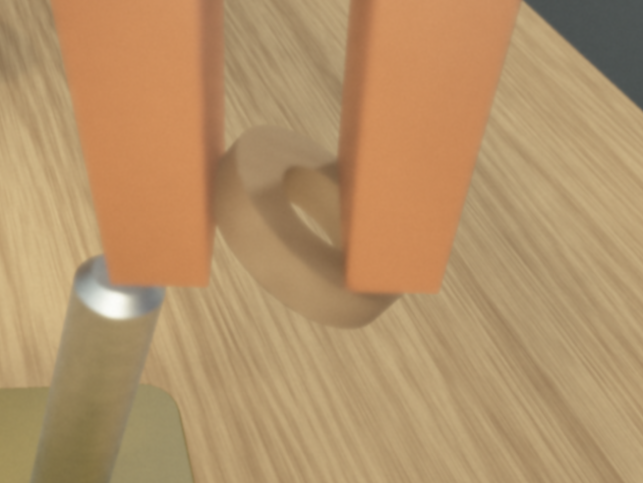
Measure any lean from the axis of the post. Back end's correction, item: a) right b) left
b

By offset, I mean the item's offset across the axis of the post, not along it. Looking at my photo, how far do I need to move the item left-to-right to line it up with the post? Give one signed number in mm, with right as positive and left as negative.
-14 mm

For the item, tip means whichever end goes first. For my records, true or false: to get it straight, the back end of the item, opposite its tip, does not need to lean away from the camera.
True

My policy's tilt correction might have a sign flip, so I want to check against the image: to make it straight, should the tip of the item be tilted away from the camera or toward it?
The tip should be tilted away from the camera.

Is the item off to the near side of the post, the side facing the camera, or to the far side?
far

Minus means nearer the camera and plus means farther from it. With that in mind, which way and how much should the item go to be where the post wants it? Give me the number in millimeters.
-2 mm
